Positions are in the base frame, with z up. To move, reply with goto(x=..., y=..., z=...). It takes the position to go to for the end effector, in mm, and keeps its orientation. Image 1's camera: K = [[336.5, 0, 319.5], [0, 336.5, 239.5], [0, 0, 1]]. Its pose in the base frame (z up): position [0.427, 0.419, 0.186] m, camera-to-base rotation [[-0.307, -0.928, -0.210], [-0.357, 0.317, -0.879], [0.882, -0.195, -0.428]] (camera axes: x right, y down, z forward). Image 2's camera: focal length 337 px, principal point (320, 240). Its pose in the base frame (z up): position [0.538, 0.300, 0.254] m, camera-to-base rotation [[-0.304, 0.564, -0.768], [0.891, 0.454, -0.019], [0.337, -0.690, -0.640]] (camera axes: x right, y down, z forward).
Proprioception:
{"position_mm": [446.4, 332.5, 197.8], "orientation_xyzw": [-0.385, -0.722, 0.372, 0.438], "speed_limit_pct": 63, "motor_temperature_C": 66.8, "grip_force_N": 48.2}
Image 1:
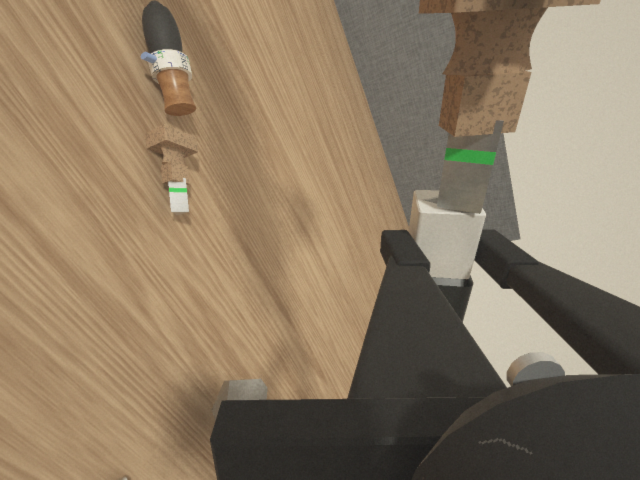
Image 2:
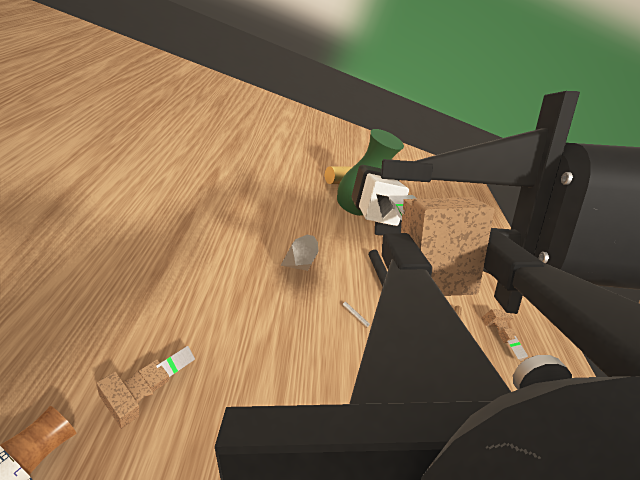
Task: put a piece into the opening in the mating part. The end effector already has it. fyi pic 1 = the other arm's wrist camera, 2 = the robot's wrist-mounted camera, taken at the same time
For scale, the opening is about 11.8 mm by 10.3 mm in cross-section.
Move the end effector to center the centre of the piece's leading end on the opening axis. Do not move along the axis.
goto(x=448.3, y=328.4, z=195.2)
